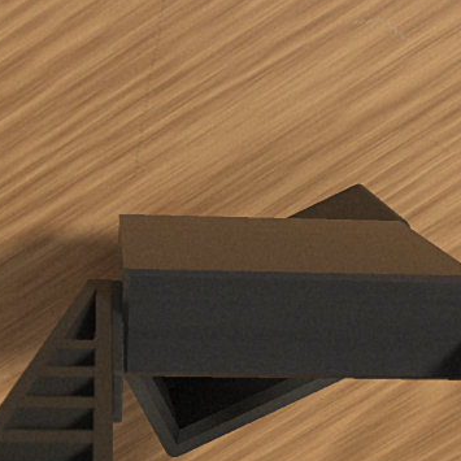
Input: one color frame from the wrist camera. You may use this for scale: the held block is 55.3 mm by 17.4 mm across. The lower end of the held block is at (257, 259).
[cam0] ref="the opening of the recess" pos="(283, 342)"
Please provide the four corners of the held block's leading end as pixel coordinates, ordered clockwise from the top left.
(123, 217), (393, 224), (385, 299), (121, 294)
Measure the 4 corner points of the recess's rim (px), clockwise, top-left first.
(143, 364), (391, 245), (420, 321), (181, 434)
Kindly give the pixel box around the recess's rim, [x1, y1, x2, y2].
[143, 245, 420, 434]
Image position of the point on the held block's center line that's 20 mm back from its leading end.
(275, 287)
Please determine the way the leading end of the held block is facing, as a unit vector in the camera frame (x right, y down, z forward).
[-0.06, -0.28, 0.96]
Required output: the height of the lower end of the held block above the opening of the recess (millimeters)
6.5
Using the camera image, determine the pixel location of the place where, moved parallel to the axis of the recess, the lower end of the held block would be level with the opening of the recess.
(249, 248)
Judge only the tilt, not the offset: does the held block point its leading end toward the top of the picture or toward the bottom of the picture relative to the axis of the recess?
Down
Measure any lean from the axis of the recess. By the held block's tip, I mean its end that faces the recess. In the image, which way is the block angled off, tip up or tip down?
Tip down
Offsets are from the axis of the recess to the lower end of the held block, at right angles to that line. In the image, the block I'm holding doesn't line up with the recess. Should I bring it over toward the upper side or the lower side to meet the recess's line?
lower
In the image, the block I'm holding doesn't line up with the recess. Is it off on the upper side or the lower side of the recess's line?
upper
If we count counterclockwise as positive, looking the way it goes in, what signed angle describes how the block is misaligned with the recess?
-27.5°
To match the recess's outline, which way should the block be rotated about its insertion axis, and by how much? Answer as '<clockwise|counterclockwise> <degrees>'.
counterclockwise 27.5
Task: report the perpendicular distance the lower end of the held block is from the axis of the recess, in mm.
23.4
